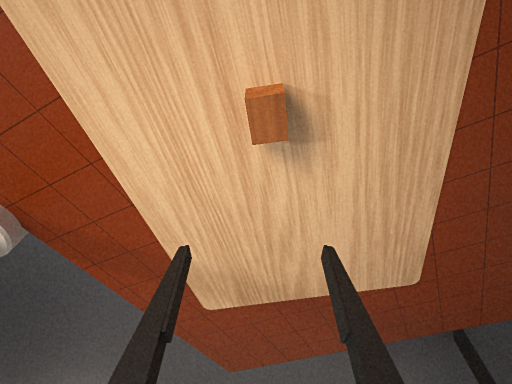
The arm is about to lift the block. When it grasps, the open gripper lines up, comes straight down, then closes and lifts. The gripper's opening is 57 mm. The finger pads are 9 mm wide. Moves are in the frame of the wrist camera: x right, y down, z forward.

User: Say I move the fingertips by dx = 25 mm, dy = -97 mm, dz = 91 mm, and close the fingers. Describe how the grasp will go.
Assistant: A finger hits the block on the way in.

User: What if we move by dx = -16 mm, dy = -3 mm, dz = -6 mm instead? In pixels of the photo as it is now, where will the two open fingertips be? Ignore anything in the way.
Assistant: [147, 247] and [286, 248]

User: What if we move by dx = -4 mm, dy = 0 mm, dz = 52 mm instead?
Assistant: [204, 232] and [294, 232]

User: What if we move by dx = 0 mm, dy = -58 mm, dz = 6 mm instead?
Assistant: [193, 120] and [318, 120]

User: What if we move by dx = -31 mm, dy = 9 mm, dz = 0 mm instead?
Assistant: [120, 272] and [251, 273]

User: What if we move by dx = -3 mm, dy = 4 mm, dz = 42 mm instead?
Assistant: [202, 241] and [298, 241]

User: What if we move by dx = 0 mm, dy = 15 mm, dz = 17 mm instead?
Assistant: [199, 272] and [313, 272]

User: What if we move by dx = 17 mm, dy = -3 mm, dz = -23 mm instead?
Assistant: [223, 256] and [387, 256]

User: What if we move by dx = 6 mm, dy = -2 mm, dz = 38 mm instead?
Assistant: [216, 232] and [315, 233]
